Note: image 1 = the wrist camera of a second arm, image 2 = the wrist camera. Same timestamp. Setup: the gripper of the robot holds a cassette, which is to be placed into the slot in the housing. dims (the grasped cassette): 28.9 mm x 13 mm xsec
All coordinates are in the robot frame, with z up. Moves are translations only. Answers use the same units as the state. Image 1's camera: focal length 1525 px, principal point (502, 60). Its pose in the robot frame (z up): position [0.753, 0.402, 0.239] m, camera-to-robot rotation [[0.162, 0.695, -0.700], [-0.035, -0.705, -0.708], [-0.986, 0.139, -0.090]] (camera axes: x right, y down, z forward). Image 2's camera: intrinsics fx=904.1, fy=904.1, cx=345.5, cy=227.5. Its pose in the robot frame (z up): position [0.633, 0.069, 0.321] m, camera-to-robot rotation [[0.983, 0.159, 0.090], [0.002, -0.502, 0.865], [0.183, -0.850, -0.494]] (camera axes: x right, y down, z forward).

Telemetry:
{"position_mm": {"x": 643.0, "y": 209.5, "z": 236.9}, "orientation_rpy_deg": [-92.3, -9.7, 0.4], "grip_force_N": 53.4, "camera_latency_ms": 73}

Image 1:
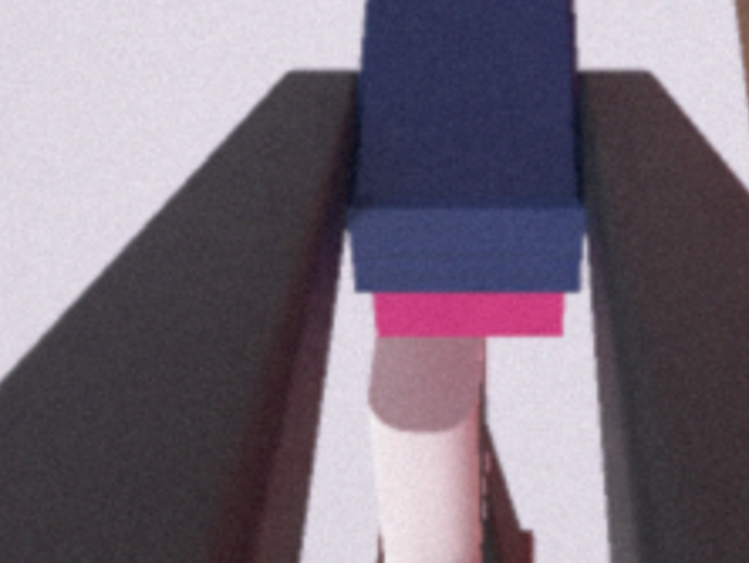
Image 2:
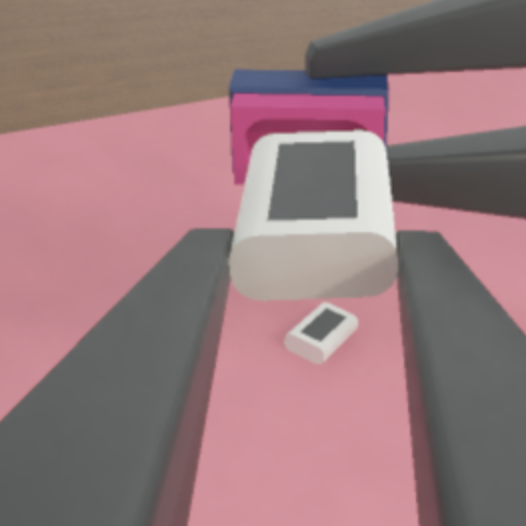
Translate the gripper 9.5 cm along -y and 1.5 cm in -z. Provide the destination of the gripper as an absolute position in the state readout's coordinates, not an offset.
{"x": 643.0, "y": 114.5, "z": 221.9}
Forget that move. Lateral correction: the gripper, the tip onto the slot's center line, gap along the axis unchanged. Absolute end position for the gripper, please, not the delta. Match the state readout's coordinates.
{"x": 640.9, "y": 209.3, "z": 230.9}
